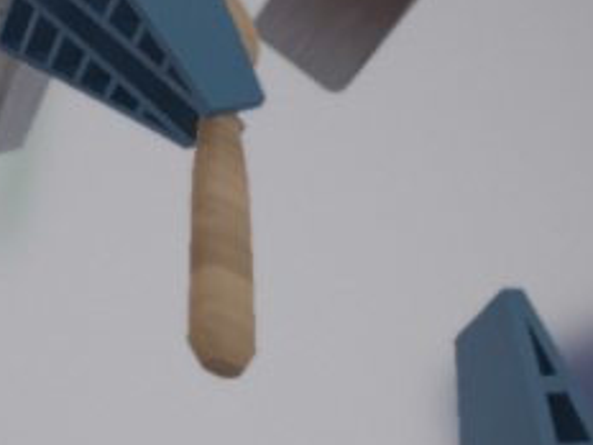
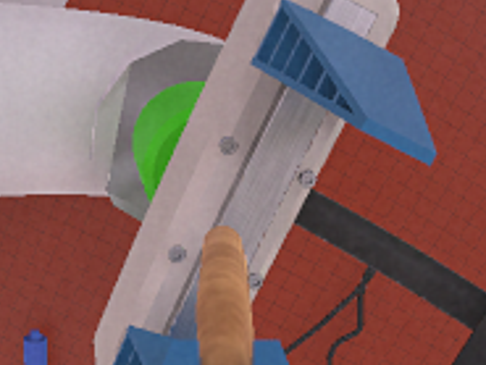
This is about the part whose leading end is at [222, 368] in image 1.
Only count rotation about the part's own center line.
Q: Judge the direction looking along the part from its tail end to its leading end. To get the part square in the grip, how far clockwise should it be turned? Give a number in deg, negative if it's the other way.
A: 14
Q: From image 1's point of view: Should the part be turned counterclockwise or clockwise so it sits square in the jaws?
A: Counterclockwise
